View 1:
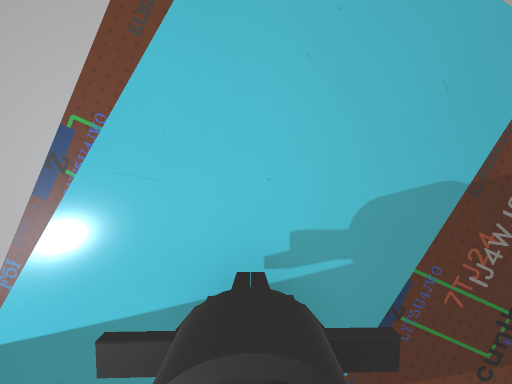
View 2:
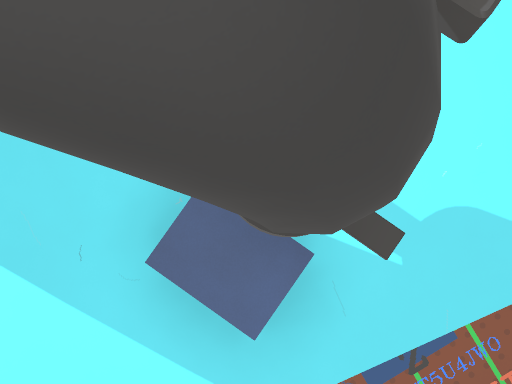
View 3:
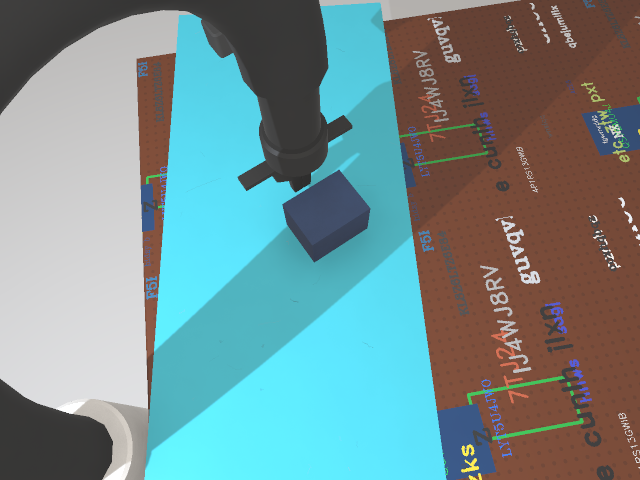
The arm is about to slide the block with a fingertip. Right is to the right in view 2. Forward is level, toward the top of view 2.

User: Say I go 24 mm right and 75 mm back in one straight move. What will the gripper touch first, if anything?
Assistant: The block
